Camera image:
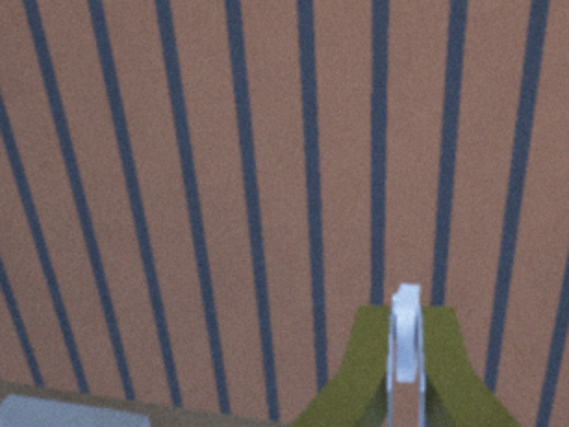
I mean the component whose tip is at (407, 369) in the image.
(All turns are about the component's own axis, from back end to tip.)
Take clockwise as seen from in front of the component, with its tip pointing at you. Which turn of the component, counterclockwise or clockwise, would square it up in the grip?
Clockwise
